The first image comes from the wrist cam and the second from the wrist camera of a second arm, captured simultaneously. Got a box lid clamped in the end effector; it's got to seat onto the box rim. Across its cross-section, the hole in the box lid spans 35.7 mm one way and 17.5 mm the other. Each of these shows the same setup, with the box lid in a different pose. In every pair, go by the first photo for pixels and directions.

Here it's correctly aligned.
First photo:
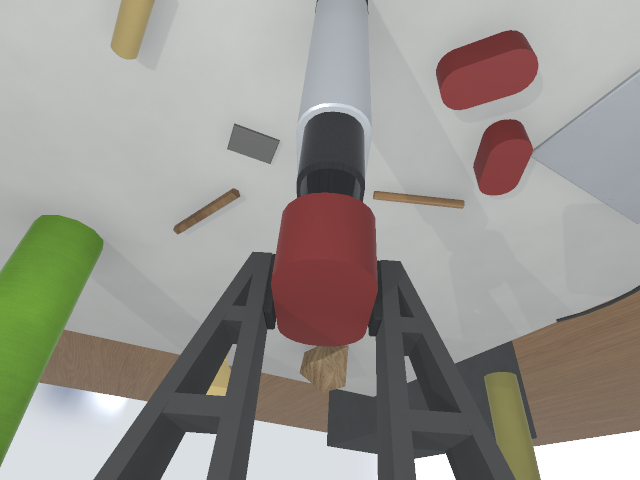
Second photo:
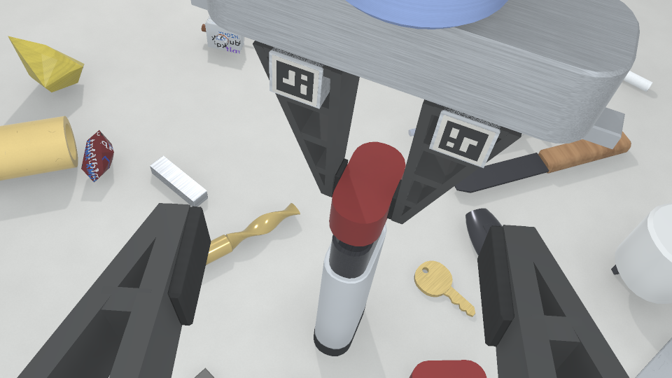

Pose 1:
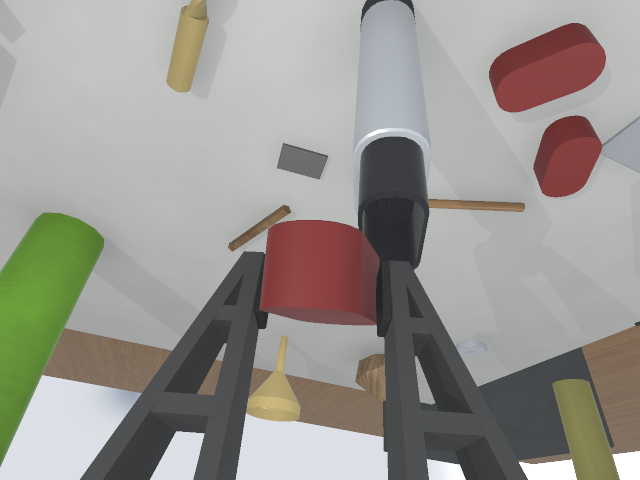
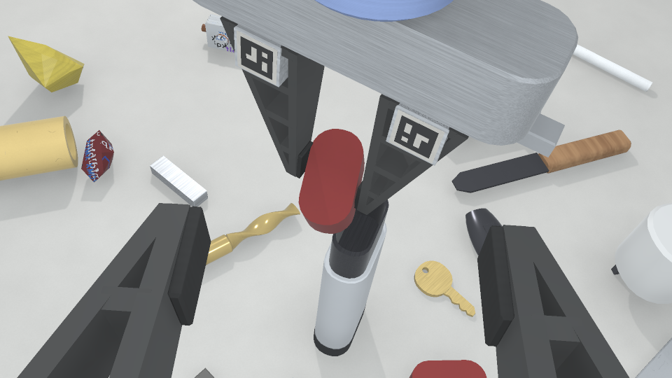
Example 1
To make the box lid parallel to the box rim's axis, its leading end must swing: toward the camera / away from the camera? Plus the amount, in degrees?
21 deg away
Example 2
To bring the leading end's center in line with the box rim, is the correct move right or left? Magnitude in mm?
15.1 mm right
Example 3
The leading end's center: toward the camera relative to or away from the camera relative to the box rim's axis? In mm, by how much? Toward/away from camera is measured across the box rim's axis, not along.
5.3 mm toward
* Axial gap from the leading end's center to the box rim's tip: 7.1 mm

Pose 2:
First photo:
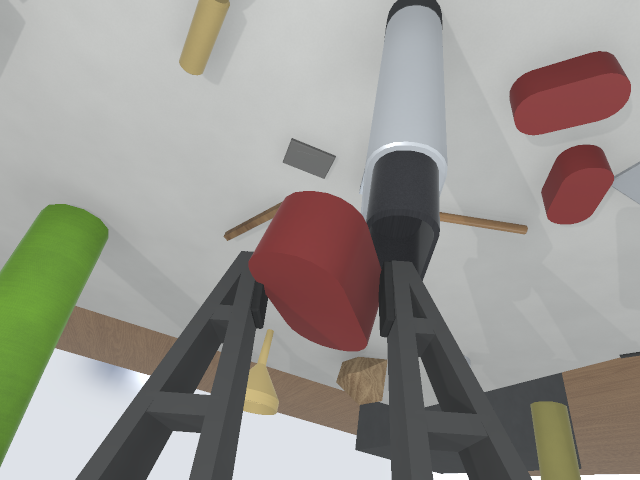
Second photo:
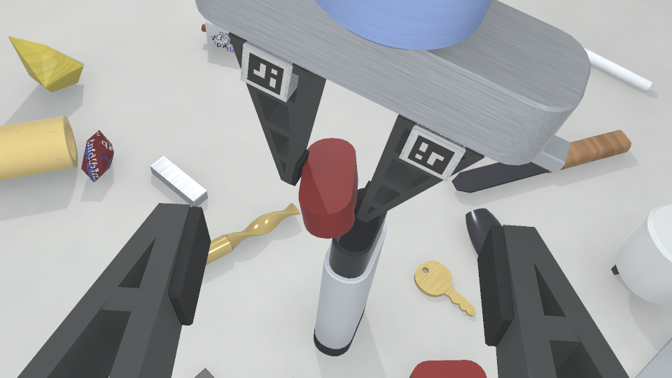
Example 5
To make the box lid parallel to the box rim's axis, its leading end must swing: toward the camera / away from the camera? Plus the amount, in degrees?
0 deg
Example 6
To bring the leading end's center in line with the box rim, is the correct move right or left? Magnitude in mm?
14.6 mm right
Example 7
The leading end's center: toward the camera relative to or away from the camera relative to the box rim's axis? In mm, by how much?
2.9 mm toward
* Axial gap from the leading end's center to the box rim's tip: 2.3 mm

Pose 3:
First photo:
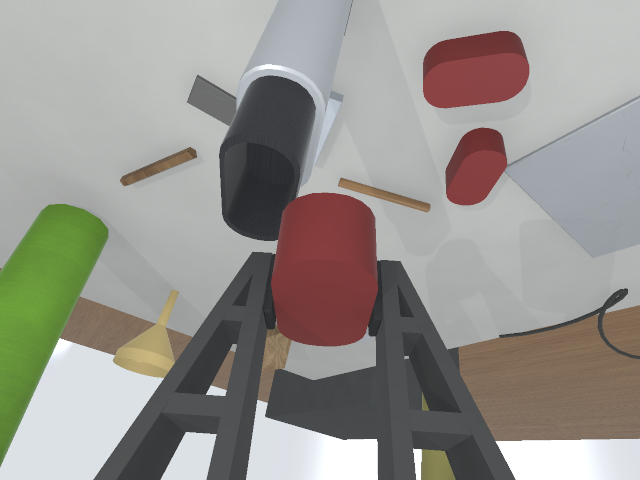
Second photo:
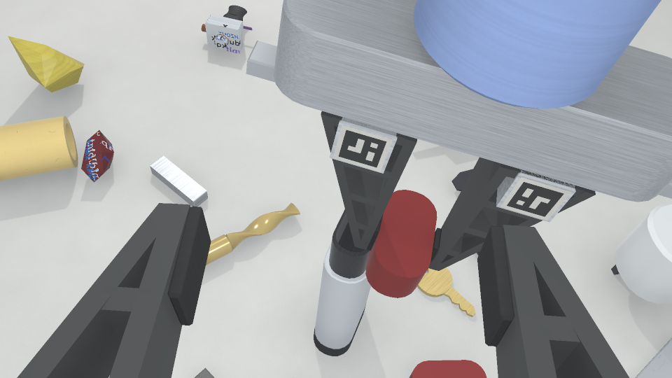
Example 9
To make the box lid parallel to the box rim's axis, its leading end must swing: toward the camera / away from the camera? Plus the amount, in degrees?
3 deg toward
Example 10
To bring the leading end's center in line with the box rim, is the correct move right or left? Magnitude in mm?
18.4 mm left
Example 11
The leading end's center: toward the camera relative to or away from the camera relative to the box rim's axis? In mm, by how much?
9.8 mm away
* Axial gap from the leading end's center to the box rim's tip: 2.6 mm

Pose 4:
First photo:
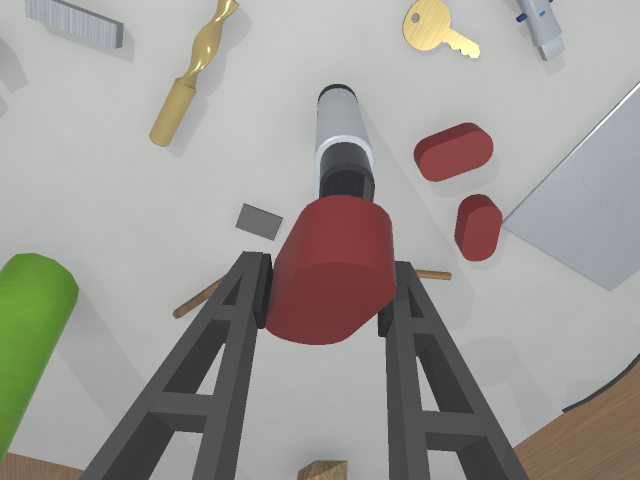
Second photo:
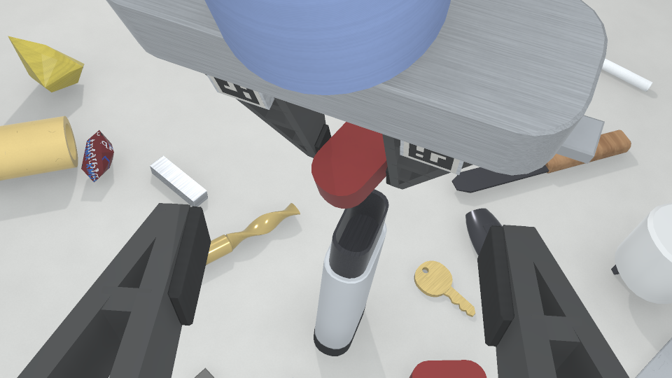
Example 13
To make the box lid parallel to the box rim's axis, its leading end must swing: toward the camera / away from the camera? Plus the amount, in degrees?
20 deg away
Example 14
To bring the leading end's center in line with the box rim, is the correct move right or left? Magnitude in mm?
5.1 mm right
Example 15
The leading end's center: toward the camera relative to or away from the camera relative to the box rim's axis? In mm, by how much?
6.6 mm toward
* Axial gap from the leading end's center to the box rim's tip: 27.8 mm

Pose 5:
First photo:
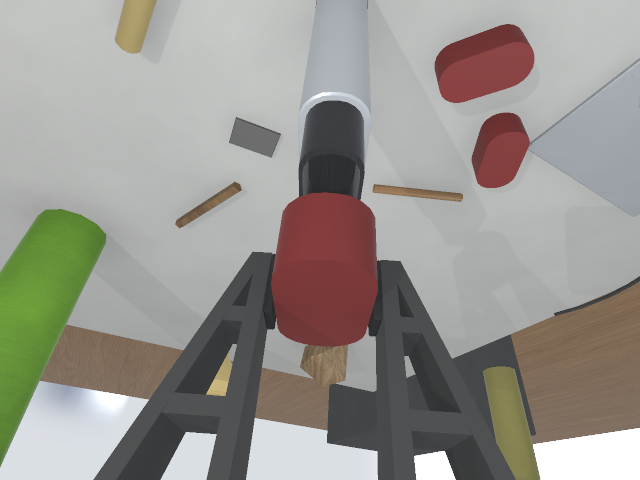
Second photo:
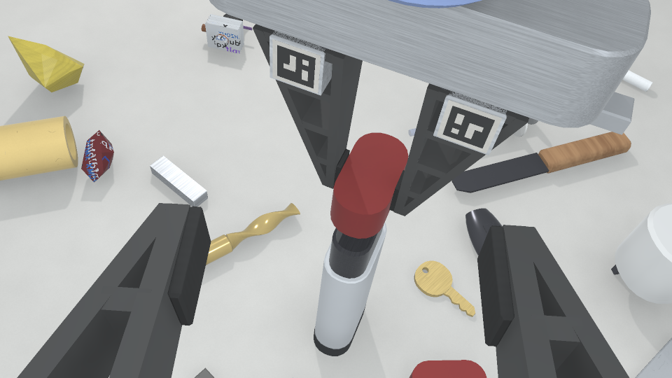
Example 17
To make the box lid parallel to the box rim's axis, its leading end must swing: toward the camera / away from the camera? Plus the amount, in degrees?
0 deg
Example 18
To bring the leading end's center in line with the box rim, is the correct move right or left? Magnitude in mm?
0.0 mm
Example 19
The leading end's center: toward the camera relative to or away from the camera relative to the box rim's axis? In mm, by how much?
0.3 mm toward
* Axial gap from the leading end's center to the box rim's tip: 17.0 mm
